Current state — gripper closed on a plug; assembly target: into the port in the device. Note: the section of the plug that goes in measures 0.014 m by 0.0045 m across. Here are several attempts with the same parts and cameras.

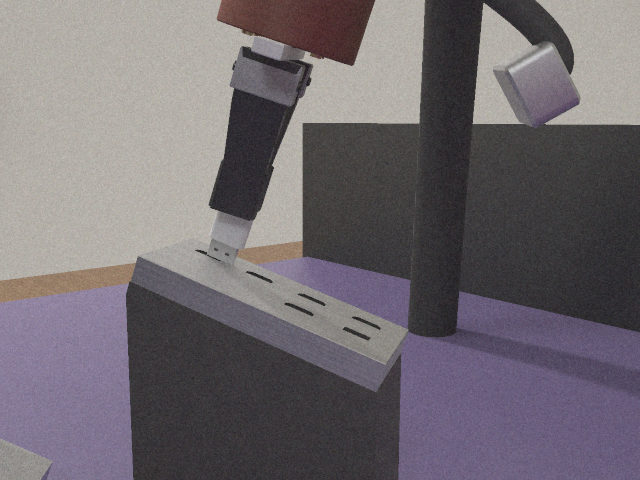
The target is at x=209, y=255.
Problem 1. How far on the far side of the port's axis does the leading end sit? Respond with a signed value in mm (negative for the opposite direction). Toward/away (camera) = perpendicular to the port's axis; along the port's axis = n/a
-2.4
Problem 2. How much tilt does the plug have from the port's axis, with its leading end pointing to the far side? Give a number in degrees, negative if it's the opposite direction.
-2

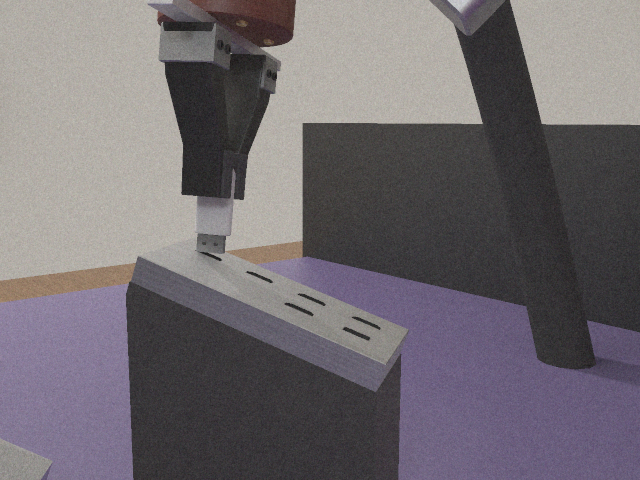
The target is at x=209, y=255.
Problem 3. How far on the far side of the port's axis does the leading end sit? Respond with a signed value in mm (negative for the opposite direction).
-2.0
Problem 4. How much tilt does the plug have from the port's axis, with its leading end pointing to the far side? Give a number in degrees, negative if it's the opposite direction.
-14

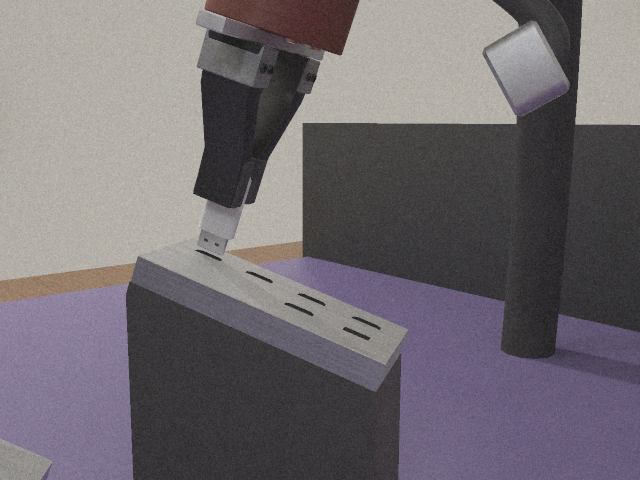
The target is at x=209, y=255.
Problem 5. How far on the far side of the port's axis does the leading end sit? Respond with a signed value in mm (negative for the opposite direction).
0.0
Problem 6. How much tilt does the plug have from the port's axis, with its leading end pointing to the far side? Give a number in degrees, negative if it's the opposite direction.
0

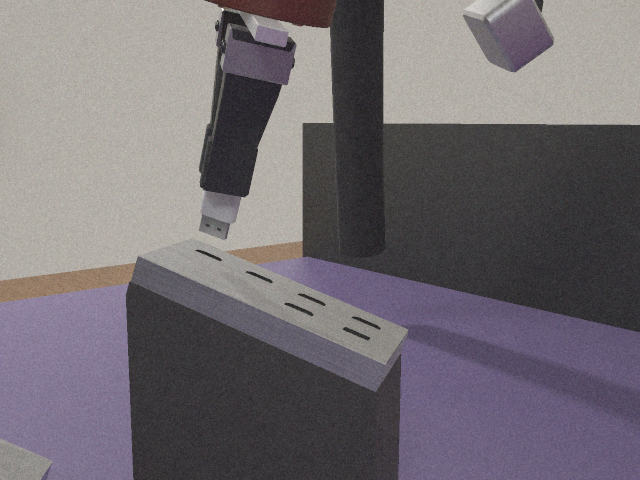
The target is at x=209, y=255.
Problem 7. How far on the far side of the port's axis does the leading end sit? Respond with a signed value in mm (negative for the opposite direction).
-1.9
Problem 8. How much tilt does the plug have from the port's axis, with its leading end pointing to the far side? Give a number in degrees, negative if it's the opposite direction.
+3

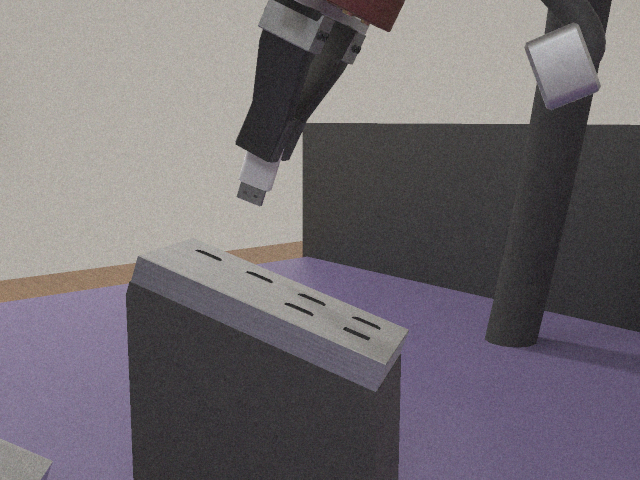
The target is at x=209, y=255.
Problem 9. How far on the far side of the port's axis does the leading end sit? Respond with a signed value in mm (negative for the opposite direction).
+28.8
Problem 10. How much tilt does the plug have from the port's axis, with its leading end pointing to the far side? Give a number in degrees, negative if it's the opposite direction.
+1

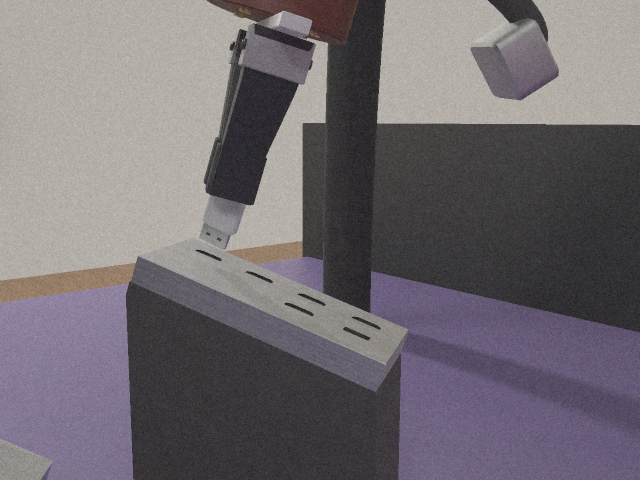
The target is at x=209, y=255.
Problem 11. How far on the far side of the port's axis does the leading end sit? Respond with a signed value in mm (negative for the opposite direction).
-4.2
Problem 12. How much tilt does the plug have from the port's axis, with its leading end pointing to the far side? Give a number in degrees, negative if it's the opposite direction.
+6

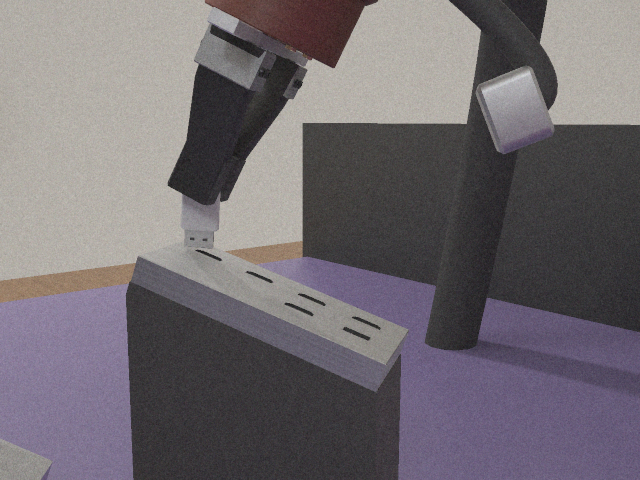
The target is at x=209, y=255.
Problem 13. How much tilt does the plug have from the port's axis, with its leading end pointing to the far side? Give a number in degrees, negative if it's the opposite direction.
+1

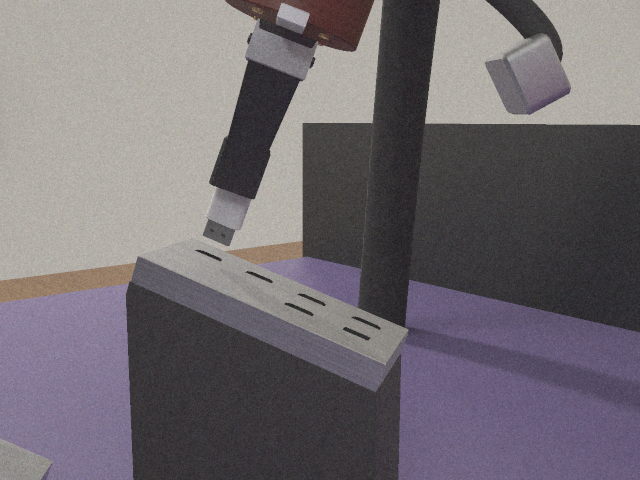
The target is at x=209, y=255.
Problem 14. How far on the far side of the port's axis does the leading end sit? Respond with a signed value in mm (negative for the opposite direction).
-2.6
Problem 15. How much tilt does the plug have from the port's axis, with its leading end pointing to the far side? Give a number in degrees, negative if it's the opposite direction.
-6
